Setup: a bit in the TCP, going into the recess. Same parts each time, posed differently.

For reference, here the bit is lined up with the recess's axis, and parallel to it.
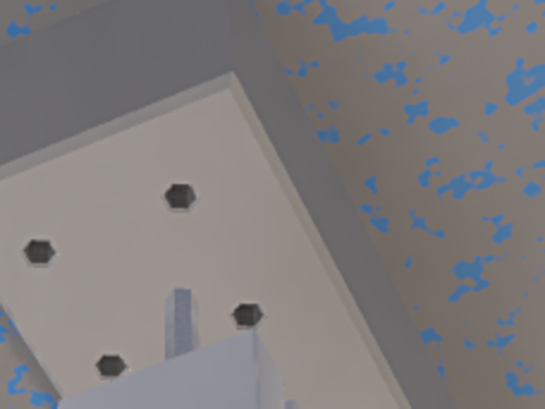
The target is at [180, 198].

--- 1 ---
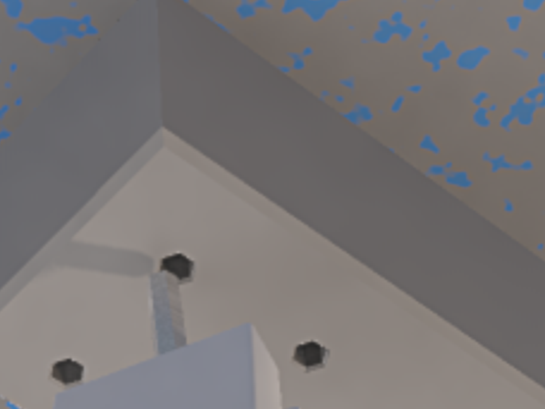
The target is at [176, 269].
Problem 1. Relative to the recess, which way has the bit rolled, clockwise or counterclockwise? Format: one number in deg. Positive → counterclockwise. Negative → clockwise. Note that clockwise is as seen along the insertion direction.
-1.1
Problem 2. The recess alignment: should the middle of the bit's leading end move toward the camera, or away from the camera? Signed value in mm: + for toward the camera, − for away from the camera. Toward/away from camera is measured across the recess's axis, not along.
0
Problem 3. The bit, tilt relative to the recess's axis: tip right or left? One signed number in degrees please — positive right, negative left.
-3.7
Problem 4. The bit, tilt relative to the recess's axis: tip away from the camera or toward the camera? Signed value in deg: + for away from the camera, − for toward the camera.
-4.1
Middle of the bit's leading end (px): [161, 280]
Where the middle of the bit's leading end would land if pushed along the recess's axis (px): [161, 269]

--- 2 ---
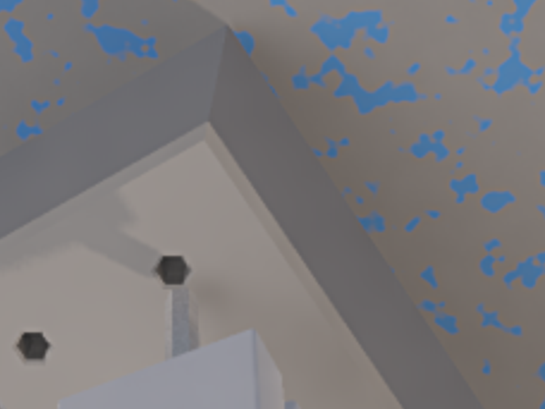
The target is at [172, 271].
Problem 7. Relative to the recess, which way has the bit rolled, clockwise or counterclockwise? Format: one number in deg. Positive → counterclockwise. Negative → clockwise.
2.2
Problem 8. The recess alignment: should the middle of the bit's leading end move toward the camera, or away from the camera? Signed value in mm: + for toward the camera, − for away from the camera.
1
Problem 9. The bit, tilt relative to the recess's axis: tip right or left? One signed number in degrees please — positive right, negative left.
-7.5
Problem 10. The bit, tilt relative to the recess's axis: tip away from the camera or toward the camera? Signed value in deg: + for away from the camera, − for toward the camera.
-8.2
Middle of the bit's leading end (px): [181, 298]
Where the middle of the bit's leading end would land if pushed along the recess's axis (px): [184, 283]

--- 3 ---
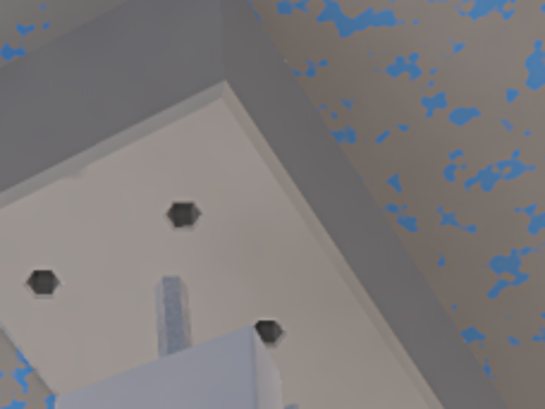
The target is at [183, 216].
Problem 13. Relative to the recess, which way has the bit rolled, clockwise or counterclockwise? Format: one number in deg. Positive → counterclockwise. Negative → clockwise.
0.4
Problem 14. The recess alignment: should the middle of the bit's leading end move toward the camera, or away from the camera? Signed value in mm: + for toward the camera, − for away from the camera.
1
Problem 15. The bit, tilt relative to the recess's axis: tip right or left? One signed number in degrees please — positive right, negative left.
-2.7
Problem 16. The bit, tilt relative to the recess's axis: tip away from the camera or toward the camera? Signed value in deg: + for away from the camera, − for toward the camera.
-4.1
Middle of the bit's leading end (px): [170, 285]
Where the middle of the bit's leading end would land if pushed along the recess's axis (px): [170, 222]

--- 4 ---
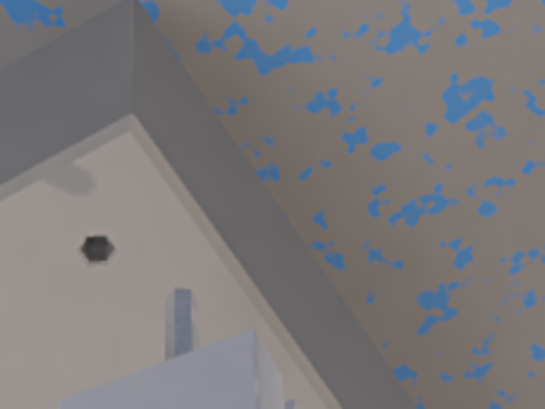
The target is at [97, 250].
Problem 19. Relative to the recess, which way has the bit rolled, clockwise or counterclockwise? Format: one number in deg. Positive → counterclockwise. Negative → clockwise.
-6.0
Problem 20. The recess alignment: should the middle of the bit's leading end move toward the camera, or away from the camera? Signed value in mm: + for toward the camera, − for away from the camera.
-1
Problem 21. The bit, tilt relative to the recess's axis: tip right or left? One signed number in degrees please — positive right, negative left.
0.9
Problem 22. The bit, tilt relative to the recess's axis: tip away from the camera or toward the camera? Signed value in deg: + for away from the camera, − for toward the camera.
-2.8
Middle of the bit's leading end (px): [181, 298]
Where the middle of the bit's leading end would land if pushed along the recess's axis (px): [179, 239]

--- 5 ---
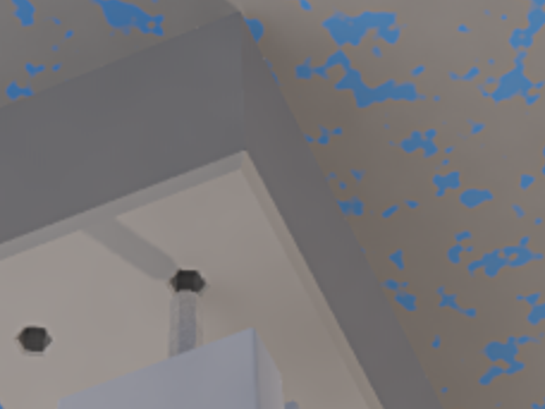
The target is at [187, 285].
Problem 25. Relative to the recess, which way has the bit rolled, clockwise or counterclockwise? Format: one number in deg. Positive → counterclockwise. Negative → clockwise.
0.0
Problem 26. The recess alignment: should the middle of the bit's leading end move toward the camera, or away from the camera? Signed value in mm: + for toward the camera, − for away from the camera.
0
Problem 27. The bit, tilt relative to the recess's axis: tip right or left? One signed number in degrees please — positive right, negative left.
0.0
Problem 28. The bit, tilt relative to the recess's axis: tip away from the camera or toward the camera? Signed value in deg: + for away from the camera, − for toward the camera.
0.0
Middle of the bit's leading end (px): [186, 301]
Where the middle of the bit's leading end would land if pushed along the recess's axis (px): [186, 285]

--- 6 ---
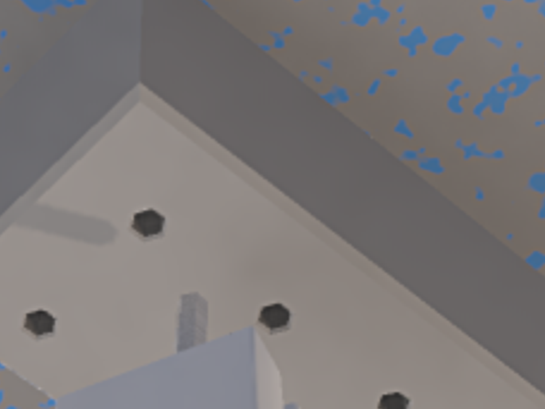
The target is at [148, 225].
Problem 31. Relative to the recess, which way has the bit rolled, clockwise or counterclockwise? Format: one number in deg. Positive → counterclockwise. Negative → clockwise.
-3.8
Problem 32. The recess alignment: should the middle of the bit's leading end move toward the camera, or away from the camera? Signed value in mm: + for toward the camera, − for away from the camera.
4
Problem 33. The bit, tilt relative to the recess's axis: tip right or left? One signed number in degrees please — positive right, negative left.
3.2
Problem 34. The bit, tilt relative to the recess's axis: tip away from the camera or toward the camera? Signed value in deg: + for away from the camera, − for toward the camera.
1.1
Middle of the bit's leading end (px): [192, 303]
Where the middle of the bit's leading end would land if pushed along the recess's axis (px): [191, 254]

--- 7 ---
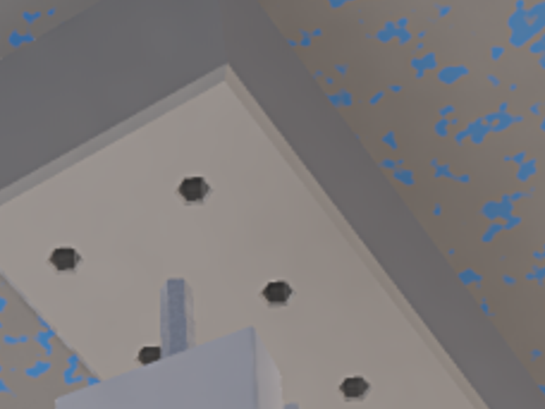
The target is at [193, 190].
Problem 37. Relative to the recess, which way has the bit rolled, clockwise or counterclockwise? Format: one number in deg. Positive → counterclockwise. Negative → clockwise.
-1.5
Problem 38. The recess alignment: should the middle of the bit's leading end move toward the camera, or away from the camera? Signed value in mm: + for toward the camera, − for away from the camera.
-3
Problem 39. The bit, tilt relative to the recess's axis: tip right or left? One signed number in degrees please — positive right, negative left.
0.7
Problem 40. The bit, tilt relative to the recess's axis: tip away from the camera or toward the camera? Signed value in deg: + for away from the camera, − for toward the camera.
-0.4
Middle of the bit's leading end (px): [175, 288]
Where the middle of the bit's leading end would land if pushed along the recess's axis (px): [169, 171]
